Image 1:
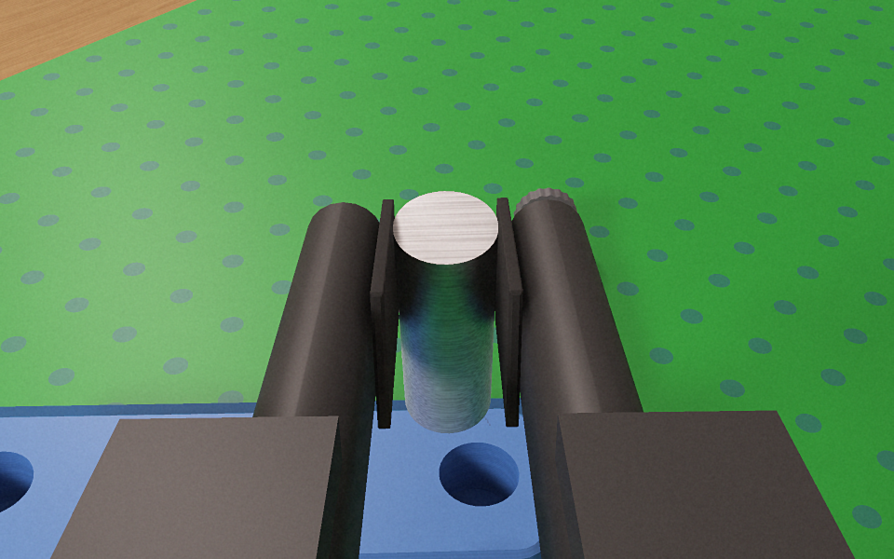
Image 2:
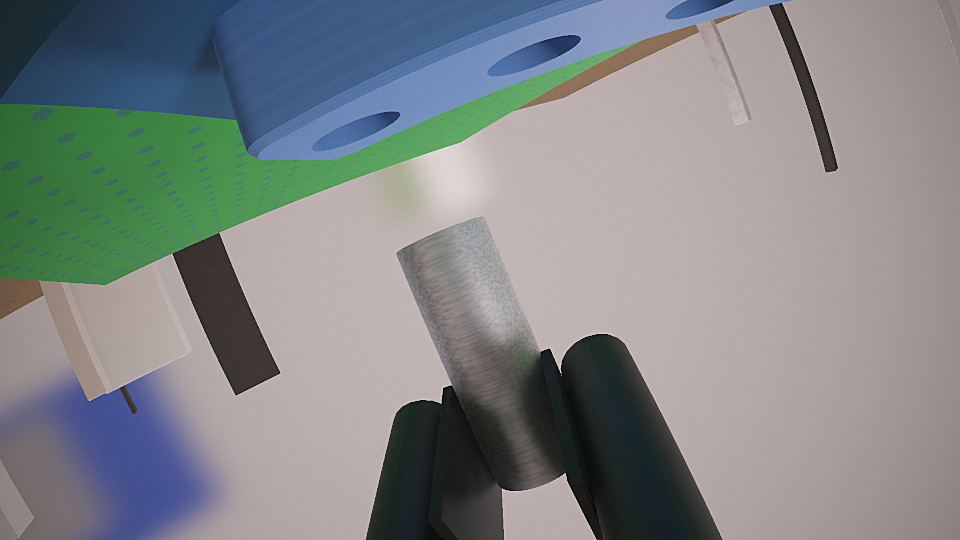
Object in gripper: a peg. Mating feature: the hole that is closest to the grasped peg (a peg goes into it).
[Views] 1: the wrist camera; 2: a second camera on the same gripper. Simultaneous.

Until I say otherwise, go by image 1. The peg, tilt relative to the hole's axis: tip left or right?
Right
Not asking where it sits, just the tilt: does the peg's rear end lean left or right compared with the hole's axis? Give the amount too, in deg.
2° left
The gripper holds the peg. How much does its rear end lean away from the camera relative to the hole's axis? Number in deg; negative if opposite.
-8
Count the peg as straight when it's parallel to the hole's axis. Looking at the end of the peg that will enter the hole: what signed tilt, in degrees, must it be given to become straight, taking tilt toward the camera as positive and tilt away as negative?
8°
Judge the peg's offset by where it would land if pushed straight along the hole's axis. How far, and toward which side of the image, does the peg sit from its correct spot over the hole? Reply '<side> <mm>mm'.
left 7mm
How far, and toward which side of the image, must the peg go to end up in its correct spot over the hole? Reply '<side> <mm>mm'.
right 7mm
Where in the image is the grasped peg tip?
(447, 397)
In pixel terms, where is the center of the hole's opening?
(479, 473)
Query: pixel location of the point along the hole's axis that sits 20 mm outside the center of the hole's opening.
(483, 410)
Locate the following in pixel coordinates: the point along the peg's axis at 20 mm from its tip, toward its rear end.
(447, 333)
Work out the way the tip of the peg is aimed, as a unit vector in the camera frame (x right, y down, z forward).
[0.01, 0.68, 0.73]
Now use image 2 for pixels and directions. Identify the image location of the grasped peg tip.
(440, 235)
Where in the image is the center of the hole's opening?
(355, 131)
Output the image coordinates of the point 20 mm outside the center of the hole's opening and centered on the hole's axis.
(395, 232)
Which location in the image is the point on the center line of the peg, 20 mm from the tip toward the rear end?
(483, 337)
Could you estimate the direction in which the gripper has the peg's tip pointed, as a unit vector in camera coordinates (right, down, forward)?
[-0.39, -0.92, -0.02]
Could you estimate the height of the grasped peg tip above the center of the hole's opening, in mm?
23
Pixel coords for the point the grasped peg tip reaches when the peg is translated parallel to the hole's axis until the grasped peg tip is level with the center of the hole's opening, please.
(392, 115)
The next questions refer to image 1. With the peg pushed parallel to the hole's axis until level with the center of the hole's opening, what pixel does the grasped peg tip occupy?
(444, 472)
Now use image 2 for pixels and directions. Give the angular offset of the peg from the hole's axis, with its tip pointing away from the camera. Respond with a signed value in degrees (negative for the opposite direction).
8
